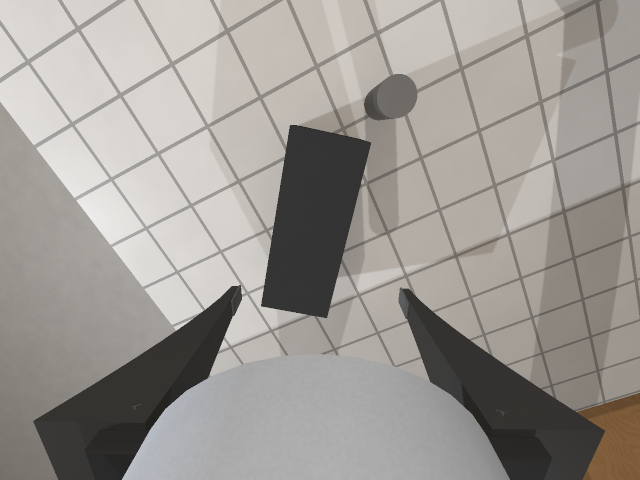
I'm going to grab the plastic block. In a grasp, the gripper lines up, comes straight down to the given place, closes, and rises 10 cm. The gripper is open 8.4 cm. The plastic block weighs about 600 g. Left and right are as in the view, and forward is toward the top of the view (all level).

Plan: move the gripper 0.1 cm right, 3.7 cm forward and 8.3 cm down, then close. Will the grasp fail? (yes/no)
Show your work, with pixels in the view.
Open fingertips: (265, 191) and (378, 193)
Their height above the table: 7.8 cm
Way in: clear.
Between the pads: nothing. They close 0.4 cm short of it.
Answer: yes
